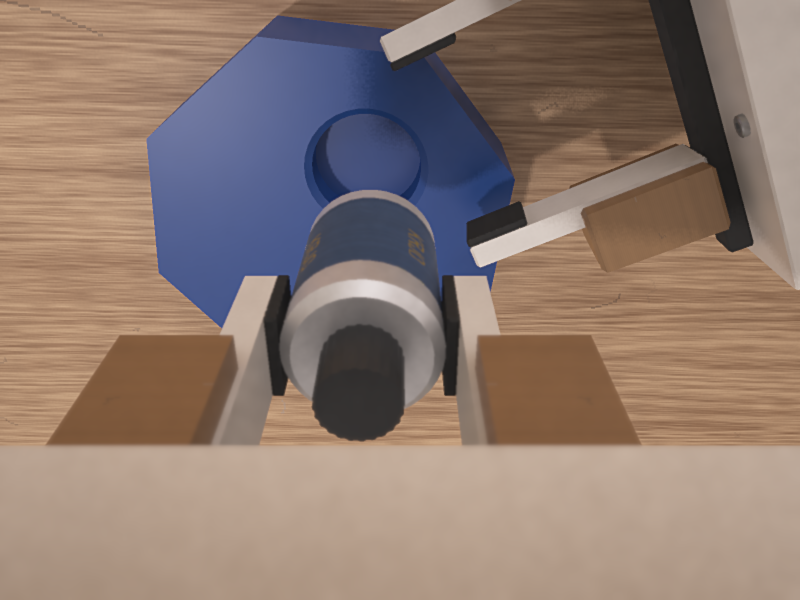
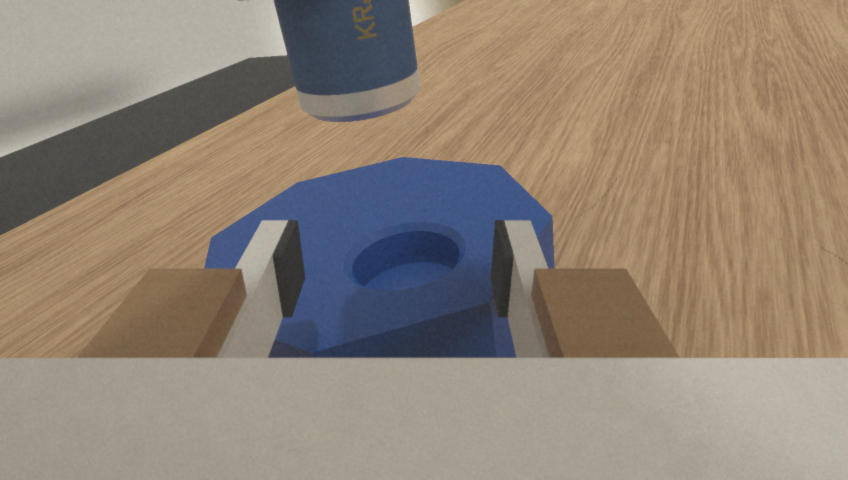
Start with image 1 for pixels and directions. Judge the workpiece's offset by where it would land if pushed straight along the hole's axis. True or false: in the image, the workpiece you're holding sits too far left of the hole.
False
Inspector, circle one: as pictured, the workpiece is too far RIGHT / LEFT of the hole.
Right
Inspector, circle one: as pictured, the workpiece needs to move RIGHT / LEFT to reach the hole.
Left
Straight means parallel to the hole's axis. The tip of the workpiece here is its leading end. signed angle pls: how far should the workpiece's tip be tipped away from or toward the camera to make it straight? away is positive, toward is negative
-2°
